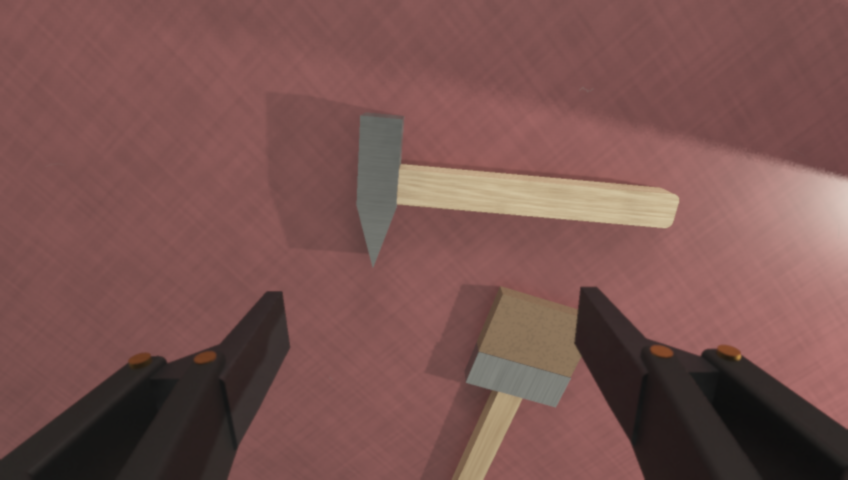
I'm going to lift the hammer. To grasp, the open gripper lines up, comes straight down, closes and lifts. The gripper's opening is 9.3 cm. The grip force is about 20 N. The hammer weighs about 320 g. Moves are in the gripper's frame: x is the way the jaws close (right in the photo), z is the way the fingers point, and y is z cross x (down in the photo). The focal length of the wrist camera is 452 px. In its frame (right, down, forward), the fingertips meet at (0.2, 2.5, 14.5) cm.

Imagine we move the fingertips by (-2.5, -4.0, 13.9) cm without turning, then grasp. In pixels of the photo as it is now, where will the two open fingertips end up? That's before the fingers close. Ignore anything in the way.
(305, 139) and (465, 136)

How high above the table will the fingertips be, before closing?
0.7 cm

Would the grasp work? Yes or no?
Yes

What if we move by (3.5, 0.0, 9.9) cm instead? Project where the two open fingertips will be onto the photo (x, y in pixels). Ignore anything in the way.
(407, 223) and (584, 220)

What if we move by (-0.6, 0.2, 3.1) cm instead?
(294, 285) and (535, 281)

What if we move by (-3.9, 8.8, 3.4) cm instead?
(247, 453) and (450, 450)

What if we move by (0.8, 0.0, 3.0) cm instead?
(329, 280) and (572, 276)

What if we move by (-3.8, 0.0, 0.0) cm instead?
(170, 321) and (459, 317)

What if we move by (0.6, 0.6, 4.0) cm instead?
(331, 283) and (558, 279)

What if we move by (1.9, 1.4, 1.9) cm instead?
(356, 326) and (608, 323)

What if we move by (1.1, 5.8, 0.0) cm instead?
(337, 460) and (593, 457)
